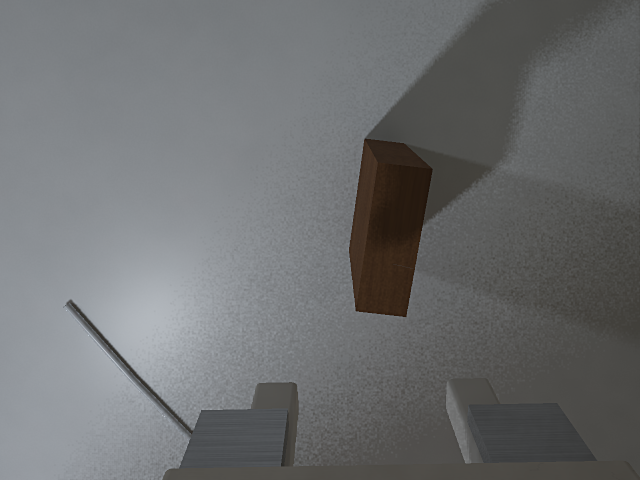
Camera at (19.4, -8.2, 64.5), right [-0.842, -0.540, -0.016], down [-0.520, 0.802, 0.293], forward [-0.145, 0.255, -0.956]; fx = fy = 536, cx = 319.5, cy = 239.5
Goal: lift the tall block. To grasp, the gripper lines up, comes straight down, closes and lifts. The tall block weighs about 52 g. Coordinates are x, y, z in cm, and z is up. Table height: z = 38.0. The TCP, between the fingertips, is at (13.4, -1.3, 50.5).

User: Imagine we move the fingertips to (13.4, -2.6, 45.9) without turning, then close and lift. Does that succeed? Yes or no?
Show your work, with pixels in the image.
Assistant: Open fingertips: (324, 299) and (442, 296)
Their height above the table: 7.9 cm
Way in: clear.
Between the pads: nothing. They close 0.3 cm short of it.
Answer: No
